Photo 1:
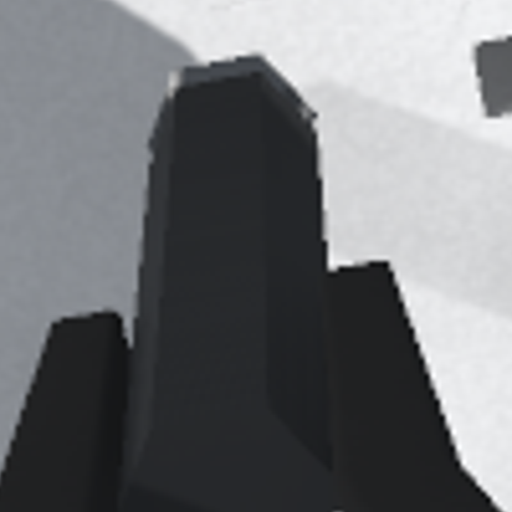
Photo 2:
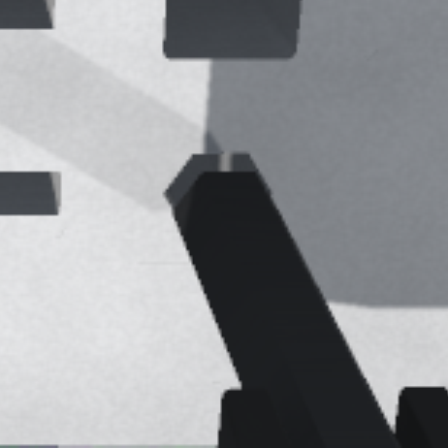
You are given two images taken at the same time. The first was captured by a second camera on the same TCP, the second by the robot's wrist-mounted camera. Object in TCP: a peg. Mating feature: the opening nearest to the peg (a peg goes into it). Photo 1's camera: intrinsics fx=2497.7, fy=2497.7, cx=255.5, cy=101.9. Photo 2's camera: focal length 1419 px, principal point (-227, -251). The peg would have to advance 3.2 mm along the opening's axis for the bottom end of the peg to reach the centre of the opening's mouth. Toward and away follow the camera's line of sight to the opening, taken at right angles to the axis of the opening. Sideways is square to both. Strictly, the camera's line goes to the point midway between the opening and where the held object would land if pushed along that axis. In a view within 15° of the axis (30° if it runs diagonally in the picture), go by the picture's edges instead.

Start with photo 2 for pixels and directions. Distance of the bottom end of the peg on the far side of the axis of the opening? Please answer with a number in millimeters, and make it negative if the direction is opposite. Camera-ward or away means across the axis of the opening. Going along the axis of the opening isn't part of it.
0.0
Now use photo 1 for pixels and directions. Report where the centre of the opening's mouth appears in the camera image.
(232, 131)
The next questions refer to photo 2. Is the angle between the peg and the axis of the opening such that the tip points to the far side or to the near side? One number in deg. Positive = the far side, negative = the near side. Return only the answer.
-1
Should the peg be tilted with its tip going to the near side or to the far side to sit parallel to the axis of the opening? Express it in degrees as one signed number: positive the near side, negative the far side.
-1
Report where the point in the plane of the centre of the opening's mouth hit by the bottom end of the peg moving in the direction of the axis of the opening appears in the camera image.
(217, 193)
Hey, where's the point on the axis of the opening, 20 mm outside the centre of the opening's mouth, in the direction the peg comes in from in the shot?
(270, 318)
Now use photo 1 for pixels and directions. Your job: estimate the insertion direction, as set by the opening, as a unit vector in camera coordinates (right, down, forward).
[-0.03, -0.34, 0.94]
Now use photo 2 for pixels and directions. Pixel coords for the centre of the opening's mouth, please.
(217, 193)
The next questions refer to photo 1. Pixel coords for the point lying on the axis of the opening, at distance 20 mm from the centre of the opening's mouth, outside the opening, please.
(239, 244)
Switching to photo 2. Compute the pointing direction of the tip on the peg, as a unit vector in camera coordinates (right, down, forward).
[0.01, -0.32, 0.95]
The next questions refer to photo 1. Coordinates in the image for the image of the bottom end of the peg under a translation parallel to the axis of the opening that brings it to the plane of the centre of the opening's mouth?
(232, 131)
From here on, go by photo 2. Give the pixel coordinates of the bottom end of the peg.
(225, 211)
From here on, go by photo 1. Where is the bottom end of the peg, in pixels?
(233, 147)
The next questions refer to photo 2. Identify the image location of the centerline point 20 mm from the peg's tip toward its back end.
(285, 342)
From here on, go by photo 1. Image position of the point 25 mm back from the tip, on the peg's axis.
(231, 299)
